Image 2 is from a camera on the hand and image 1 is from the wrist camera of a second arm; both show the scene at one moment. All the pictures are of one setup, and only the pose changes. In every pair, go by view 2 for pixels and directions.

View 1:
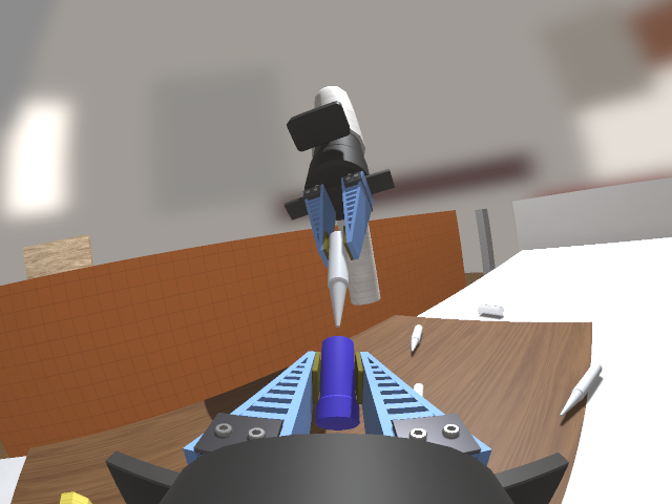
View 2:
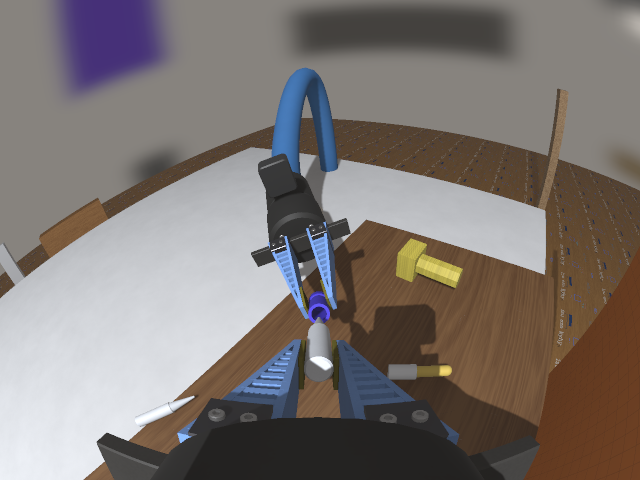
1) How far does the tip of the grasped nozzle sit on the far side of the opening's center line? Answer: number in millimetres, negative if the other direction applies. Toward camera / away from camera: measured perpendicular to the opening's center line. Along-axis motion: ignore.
0.0

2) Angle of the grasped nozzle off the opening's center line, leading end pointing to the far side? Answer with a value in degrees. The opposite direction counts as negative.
0

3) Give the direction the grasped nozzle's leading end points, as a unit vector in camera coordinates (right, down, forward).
[0.00, 0.00, 1.00]

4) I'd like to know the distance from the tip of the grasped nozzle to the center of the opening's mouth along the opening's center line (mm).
12.6 mm

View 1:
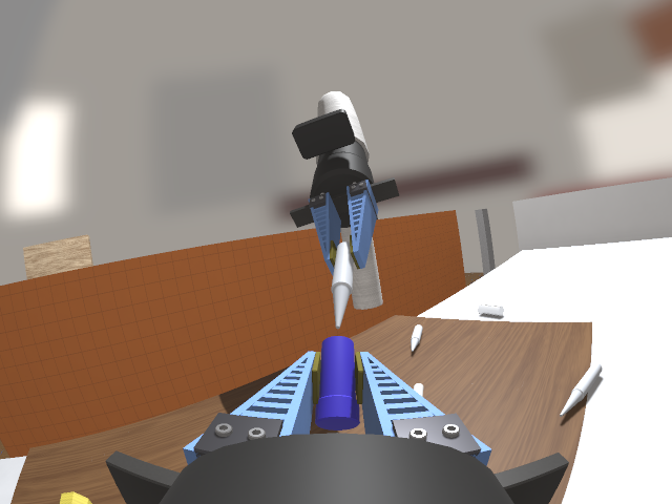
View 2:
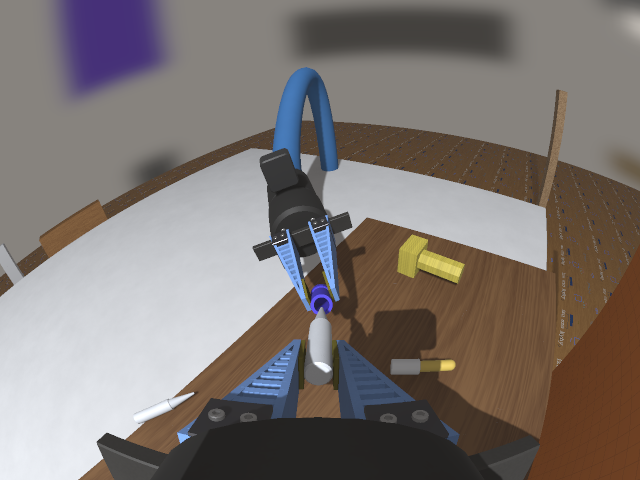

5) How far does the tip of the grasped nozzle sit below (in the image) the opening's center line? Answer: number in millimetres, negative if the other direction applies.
0.0

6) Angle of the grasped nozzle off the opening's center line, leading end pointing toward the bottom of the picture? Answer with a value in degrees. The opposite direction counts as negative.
-8

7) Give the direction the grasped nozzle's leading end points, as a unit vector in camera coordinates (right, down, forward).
[0.03, -0.13, 0.99]

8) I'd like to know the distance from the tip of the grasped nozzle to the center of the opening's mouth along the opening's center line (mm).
11.9 mm

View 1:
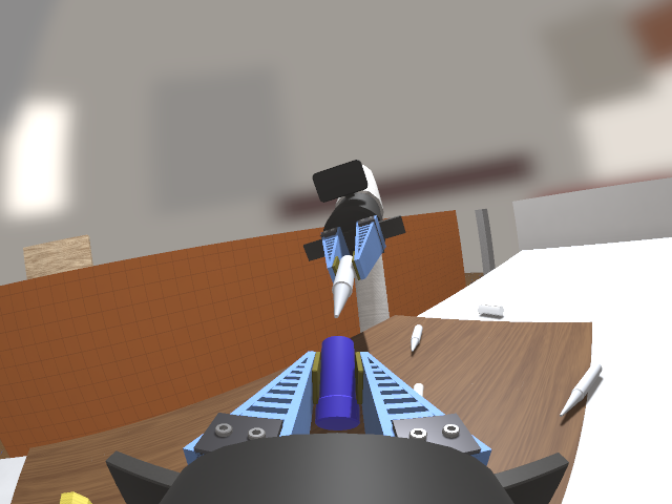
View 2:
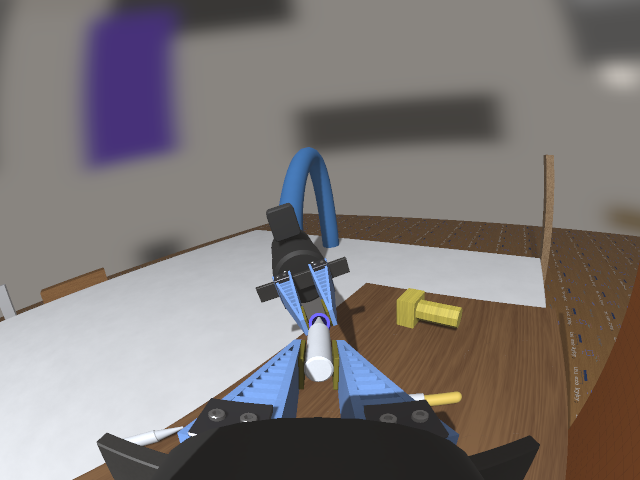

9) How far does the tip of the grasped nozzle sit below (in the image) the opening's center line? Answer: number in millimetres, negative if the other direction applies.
-2.8

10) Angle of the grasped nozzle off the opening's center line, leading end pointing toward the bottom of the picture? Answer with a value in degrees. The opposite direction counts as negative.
-20

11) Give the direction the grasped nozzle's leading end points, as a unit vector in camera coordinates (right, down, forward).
[0.00, 0.00, 1.00]

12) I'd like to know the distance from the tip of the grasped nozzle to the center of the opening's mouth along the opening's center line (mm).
17.8 mm

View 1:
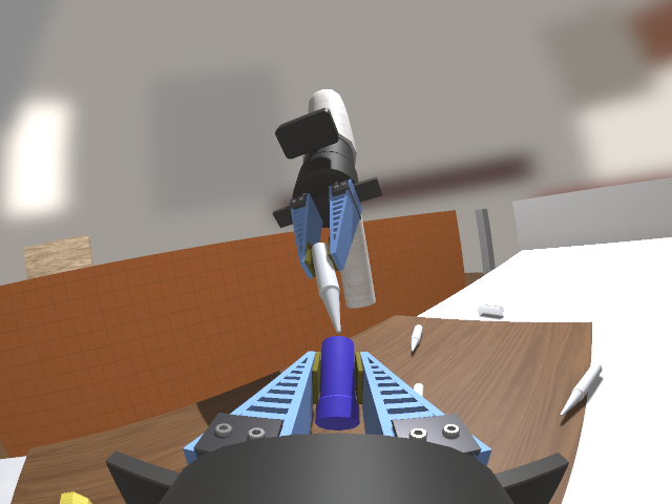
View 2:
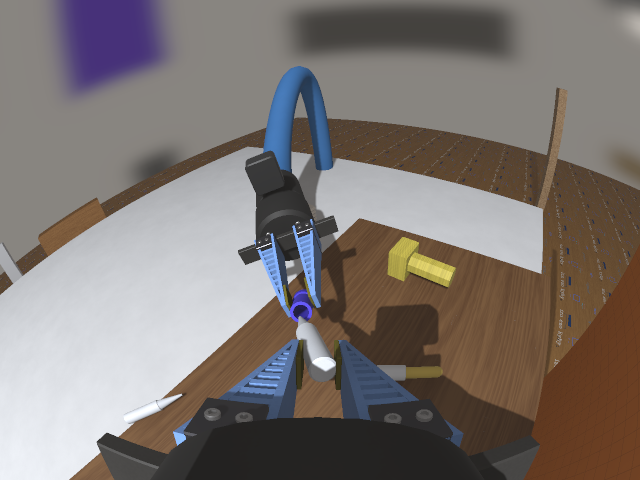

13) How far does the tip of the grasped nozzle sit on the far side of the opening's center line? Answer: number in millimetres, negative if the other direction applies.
1.5

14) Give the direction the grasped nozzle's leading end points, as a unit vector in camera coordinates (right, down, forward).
[-0.19, -0.02, 0.98]

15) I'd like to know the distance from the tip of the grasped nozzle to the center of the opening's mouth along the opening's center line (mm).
9.5 mm
